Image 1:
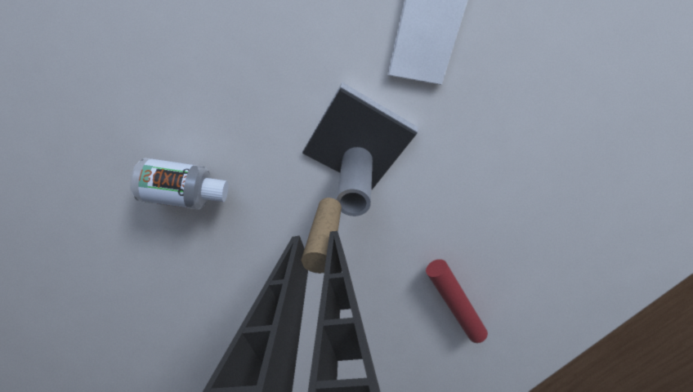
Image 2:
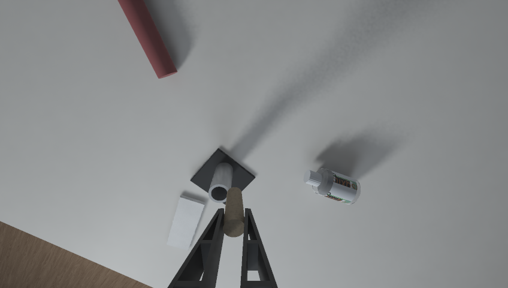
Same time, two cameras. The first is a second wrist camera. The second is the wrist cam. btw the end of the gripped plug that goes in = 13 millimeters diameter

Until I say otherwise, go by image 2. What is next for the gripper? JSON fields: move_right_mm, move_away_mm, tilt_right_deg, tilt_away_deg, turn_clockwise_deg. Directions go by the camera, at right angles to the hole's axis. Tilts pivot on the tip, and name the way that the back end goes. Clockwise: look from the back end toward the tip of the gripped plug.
{"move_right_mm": -11.9, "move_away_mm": 2.4, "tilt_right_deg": -2, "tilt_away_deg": 1, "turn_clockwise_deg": 0}
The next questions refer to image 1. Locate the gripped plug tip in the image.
(330, 206)
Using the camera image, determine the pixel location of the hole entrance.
(353, 203)
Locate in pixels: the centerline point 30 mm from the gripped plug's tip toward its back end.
(319, 249)
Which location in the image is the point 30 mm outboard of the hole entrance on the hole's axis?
(349, 245)
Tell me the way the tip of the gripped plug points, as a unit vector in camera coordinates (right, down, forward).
[0.12, -0.63, 0.77]
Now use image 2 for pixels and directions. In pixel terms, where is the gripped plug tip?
(234, 193)
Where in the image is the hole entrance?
(219, 193)
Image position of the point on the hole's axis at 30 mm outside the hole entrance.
(213, 220)
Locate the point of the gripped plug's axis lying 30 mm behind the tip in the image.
(234, 219)
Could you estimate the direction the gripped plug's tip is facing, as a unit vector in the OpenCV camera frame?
[-0.09, -0.32, 0.94]
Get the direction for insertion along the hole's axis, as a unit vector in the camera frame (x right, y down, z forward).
[-0.04, -0.33, 0.94]
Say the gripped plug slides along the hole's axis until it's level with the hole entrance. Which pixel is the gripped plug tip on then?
(234, 193)
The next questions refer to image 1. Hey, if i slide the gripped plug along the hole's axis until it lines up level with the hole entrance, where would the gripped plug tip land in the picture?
(330, 206)
